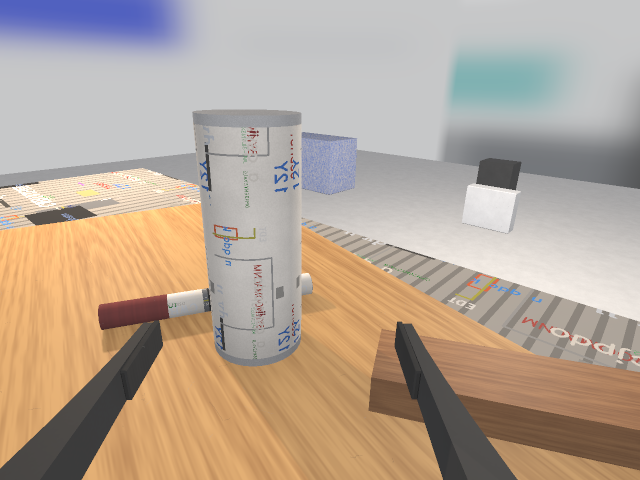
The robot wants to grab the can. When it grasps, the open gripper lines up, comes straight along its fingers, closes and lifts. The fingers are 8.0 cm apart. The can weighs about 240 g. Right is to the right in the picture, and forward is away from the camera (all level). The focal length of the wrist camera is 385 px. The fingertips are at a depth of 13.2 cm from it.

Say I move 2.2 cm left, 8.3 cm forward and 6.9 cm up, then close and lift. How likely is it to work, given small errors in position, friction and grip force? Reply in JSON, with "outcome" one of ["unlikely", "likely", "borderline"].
{"outcome": "likely"}

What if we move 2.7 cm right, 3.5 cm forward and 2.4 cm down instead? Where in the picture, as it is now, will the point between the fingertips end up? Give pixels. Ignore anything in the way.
(346, 333)

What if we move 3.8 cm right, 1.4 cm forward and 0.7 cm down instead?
(382, 328)

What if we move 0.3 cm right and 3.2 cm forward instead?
(294, 288)

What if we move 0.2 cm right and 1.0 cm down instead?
(285, 357)
